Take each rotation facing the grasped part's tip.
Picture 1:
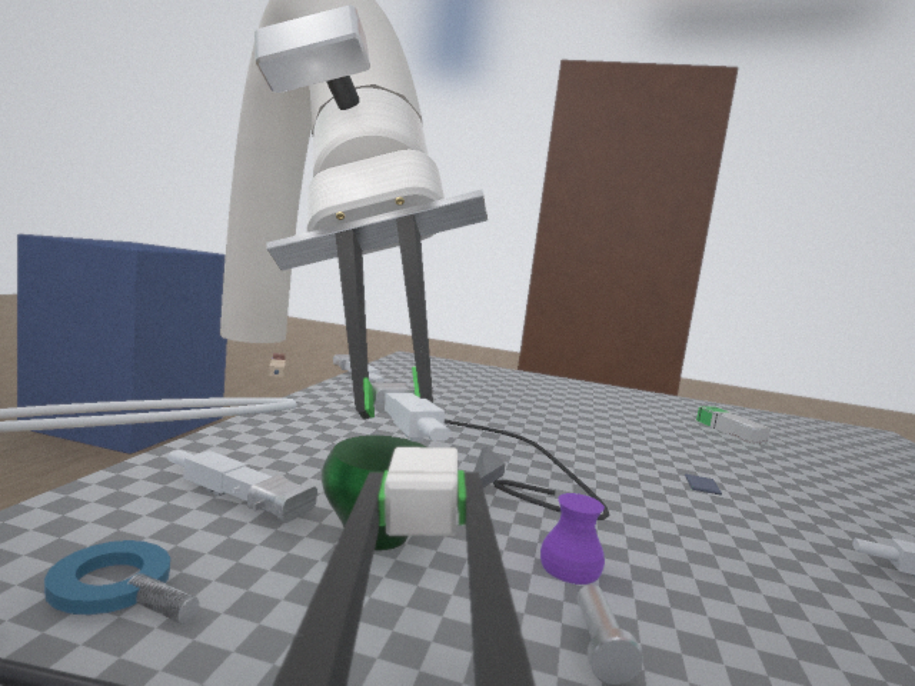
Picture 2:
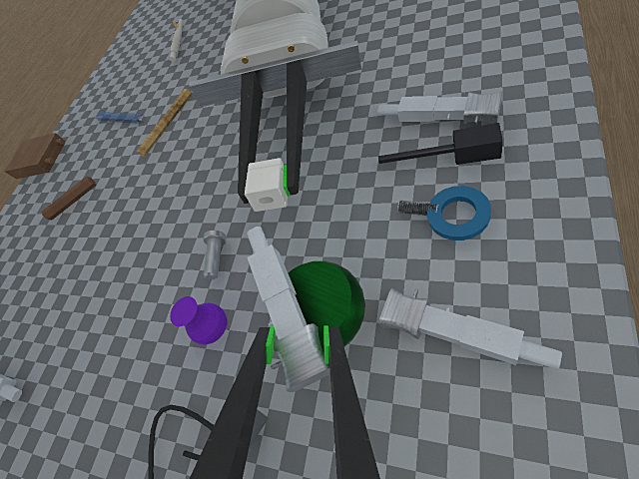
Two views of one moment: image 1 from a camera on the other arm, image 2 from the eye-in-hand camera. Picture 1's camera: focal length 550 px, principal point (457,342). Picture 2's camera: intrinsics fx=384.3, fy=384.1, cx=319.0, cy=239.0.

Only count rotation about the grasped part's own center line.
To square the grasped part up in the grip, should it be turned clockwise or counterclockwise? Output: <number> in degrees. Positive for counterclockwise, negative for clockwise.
+18
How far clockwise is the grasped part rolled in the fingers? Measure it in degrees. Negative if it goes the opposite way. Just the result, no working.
+18
